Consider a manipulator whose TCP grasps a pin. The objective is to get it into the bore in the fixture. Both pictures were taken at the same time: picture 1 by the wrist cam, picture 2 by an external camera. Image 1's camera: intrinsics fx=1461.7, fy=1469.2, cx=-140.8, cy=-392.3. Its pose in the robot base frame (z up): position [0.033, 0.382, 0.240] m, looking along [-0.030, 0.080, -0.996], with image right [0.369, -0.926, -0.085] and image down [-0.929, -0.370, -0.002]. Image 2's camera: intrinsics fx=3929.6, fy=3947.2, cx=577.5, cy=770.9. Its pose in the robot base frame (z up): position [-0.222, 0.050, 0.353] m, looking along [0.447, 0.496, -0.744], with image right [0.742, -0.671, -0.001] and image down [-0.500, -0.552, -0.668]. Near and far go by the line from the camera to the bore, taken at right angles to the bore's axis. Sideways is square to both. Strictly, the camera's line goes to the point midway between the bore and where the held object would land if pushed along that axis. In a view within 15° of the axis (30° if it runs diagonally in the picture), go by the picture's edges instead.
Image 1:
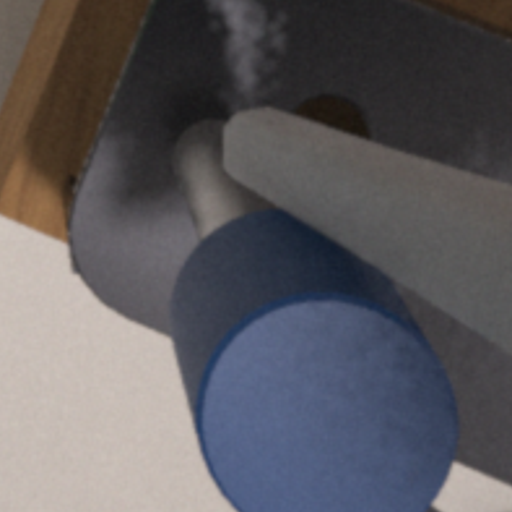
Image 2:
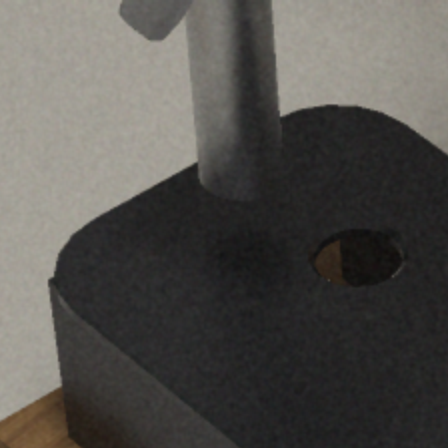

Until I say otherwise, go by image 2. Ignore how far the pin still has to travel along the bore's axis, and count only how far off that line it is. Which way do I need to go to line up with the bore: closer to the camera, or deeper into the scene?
Closer to the camera.
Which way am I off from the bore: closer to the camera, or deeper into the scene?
Deeper into the scene.
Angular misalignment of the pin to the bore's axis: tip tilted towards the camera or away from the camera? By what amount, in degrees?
0 degrees
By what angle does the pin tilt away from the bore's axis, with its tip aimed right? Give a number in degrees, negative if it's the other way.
0
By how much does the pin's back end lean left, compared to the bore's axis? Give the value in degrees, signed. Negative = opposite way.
0
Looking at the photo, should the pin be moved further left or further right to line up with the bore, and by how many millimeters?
Further right, 13 mm
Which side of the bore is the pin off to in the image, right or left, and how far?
Left, 13 mm
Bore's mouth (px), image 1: x=328, y=141
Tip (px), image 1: x=214, y=160
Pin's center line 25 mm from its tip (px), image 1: x=255, y=255
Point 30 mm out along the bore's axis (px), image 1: x=399, y=249
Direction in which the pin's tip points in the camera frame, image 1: [0.08, 0.00, 1.00]
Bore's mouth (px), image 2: x=358, y=253
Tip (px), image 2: x=241, y=172
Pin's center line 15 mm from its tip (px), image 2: x=232, y=66
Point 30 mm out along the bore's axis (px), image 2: x=346, y=40
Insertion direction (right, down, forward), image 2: [0.00, 0.67, 0.74]
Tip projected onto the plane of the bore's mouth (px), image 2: x=245, y=218
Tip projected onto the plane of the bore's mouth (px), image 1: x=206, y=140
